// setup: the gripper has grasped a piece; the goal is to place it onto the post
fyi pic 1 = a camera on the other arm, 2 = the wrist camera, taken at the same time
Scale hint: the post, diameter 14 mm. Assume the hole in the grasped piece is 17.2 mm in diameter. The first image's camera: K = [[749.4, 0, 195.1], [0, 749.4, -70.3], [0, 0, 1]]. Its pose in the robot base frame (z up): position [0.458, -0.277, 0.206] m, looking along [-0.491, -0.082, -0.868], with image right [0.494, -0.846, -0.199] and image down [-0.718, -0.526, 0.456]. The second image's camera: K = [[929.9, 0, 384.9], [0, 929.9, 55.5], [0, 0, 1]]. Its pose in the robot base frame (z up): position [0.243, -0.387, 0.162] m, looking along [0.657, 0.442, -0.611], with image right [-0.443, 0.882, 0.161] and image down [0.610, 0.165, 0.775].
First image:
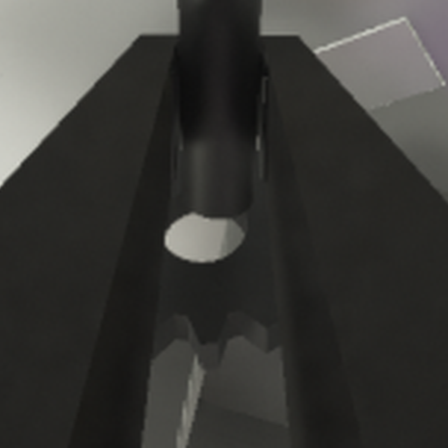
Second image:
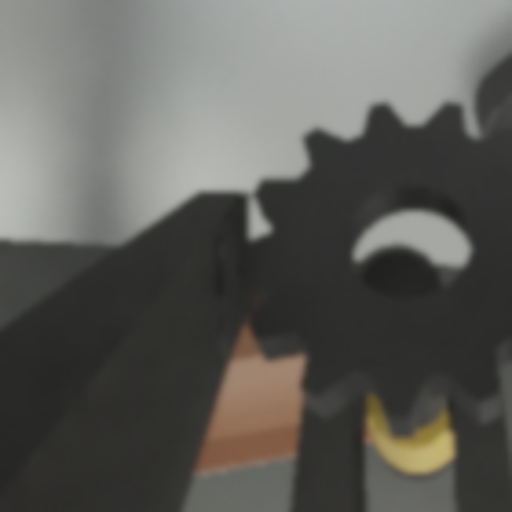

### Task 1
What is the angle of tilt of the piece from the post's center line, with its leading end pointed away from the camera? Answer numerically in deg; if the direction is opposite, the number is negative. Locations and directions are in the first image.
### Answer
-4
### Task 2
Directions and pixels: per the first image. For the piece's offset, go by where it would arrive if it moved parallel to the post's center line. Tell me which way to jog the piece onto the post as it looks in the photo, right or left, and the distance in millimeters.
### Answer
Right, 2.9 millimeters
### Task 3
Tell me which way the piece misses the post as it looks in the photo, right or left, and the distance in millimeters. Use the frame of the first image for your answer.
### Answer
Left, 2.9 millimeters
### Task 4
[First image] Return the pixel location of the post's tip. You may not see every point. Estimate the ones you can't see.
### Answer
(218, 199)
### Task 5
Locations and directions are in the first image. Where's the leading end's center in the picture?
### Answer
(203, 222)
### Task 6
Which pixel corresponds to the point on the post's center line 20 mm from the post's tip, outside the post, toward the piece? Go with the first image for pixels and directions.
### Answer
(217, 272)
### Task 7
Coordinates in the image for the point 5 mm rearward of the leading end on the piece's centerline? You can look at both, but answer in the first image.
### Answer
(204, 239)
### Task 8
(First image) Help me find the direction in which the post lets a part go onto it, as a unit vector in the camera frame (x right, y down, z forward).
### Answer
[-0.01, -0.90, -0.43]
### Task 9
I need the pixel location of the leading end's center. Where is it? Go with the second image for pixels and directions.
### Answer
(412, 264)
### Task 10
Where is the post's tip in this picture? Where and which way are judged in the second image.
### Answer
(394, 281)
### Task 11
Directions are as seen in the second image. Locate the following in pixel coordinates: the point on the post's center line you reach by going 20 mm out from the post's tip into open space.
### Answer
(385, 222)
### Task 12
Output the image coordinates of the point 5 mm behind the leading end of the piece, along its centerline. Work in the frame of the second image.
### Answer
(409, 247)
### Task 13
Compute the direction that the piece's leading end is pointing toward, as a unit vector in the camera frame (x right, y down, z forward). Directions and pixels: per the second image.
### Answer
[0.10, 0.64, 0.76]
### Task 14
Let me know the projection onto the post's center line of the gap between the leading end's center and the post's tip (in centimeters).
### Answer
0.62 cm
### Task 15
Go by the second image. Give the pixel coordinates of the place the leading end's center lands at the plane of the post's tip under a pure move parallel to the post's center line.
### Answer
(414, 281)
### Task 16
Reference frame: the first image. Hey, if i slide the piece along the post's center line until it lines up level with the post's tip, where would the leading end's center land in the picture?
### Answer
(203, 198)
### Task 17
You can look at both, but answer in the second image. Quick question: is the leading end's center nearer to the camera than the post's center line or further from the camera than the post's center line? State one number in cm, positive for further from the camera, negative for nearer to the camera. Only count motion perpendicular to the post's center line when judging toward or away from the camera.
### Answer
-0.04
